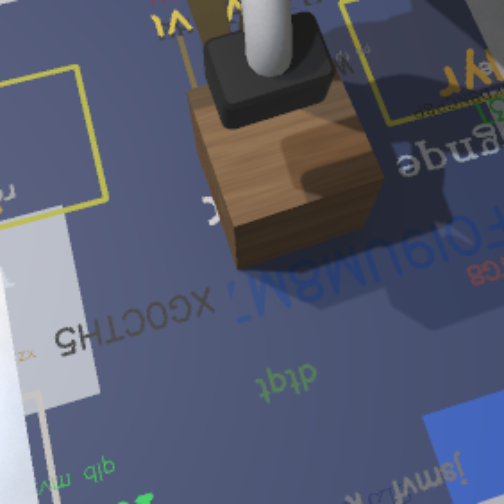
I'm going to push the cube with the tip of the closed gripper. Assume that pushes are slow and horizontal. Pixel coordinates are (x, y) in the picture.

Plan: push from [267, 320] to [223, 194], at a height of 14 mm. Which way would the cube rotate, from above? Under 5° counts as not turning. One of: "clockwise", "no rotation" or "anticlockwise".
clockwise
